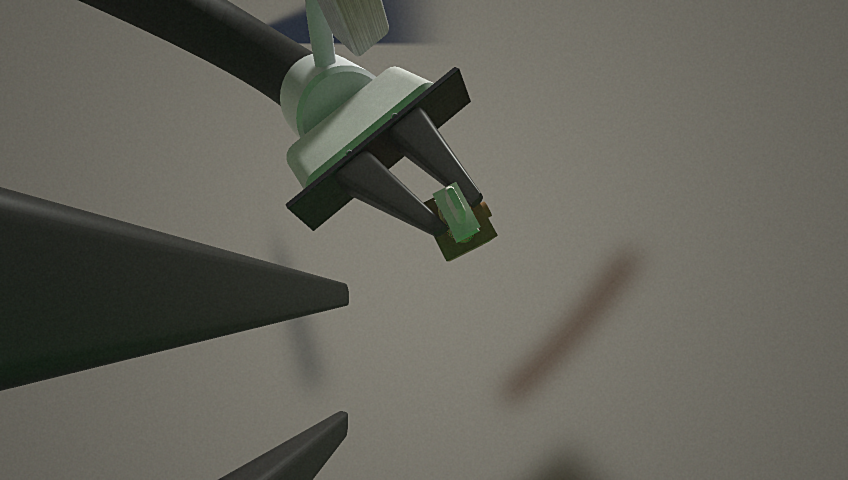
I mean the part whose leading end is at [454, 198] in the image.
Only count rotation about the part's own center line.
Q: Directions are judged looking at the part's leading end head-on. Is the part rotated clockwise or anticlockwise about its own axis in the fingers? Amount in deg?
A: 14° clockwise
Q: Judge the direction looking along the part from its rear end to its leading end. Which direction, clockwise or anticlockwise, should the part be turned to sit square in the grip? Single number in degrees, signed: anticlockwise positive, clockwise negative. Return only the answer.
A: -14
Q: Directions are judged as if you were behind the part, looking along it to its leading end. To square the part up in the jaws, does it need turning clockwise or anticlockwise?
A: clockwise
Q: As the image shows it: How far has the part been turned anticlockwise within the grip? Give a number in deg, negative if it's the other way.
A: -14
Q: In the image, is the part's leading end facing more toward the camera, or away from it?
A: toward
